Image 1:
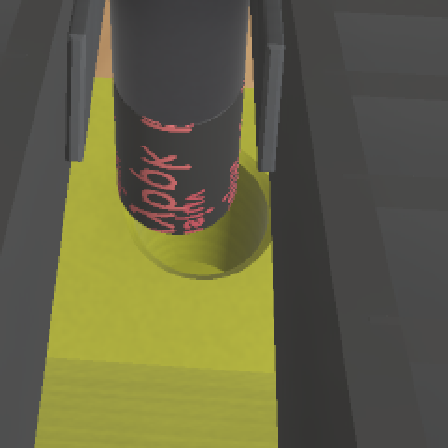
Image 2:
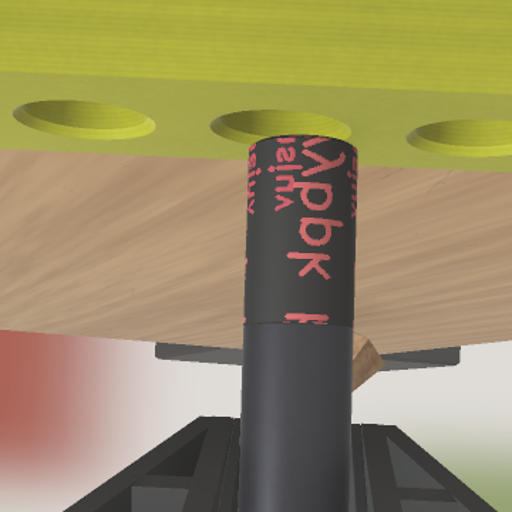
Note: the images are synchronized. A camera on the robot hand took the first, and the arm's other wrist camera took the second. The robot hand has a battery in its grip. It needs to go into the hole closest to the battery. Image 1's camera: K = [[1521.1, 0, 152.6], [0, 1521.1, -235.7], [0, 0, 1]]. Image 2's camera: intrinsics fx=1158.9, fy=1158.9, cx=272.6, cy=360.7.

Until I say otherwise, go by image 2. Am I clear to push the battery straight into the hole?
No. Shift the battery 2.2 mm left and 1.6 mm towards the camera. Then guide it straight in.
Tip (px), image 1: (176, 181)
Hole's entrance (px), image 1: (201, 206)
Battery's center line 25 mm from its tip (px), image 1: (179, 11)
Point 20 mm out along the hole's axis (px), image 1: (211, 78)
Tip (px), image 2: (303, 147)
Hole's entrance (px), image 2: (280, 130)
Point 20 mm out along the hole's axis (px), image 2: (270, 340)
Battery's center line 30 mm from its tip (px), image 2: (294, 460)
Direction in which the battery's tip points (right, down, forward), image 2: [0.03, -1.00, 0.07]
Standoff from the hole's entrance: 1.1 mm
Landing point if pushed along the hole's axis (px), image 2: (304, 135)
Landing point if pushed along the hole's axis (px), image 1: (176, 188)
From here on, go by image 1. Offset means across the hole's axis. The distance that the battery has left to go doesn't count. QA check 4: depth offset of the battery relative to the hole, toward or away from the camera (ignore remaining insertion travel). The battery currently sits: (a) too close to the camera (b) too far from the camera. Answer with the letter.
b
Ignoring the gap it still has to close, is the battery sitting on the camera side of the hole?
No
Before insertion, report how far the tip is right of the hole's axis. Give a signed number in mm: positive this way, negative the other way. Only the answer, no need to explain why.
-2.3
